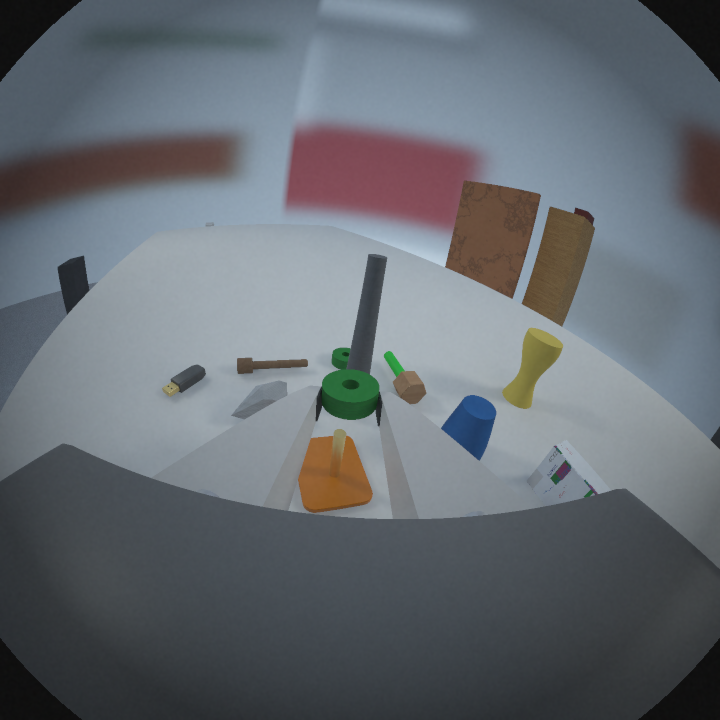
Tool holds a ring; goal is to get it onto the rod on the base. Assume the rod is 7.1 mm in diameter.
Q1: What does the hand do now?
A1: Swing the ring's top 3° right and 2° to the near side, pivoting on its leading end. Move the ring 2.4 mm left. Then guide it straight on.
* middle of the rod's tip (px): [340, 433]
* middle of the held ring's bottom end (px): [349, 401]
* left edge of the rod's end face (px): [333, 432]
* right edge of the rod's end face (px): [346, 434]
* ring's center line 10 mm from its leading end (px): [350, 385]
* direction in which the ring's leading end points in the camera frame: [-0.09, 0.87, 0.49]
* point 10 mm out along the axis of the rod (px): [341, 420]
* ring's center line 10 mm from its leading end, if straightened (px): [351, 386]
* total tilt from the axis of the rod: 4°
